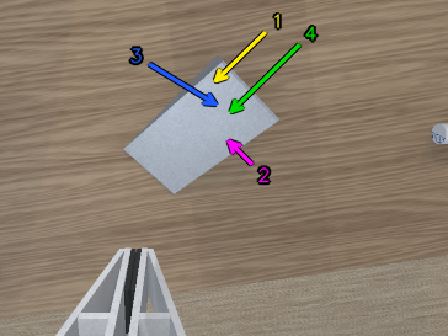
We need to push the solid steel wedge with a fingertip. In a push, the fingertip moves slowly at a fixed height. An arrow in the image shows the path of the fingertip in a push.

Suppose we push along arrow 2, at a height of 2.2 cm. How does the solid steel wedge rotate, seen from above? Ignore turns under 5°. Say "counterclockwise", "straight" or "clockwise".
straight
